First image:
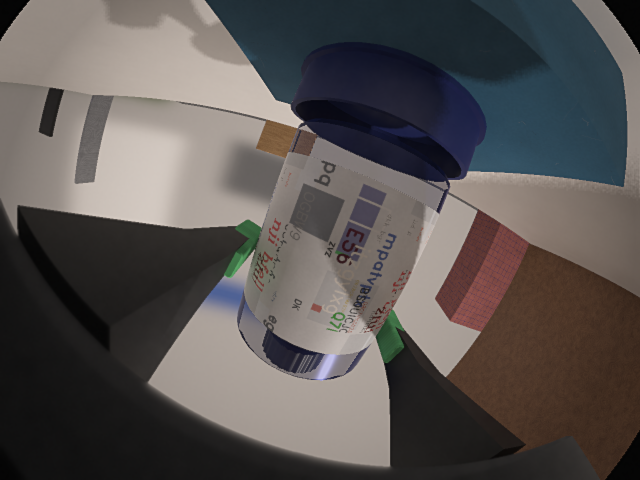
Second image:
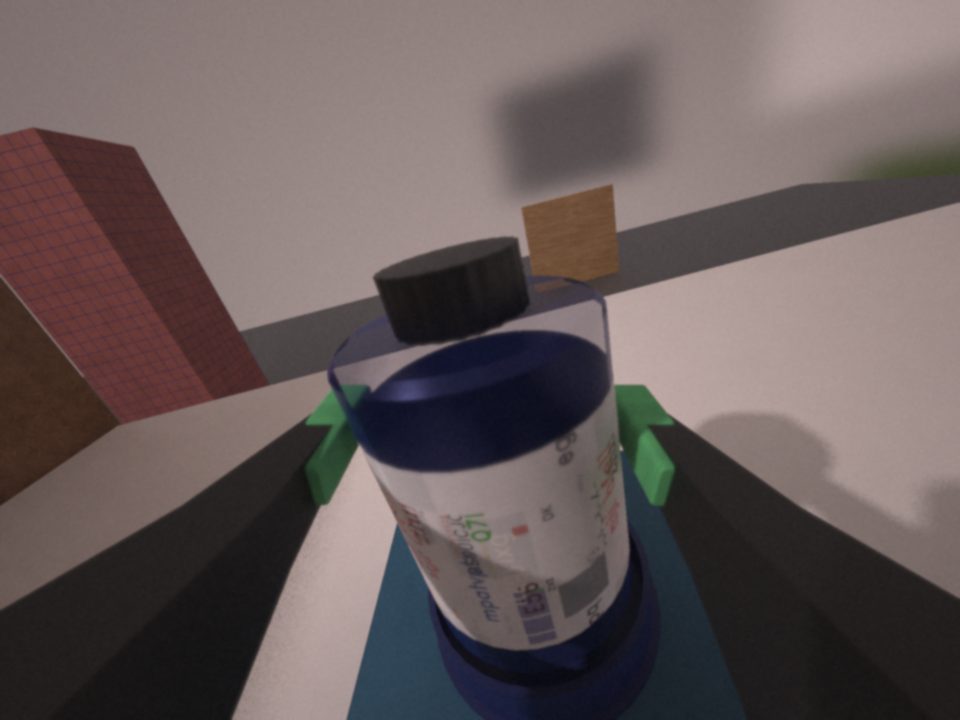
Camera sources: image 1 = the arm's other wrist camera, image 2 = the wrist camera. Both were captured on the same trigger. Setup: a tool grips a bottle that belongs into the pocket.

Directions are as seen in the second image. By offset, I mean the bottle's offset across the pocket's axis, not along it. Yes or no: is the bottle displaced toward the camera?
Yes
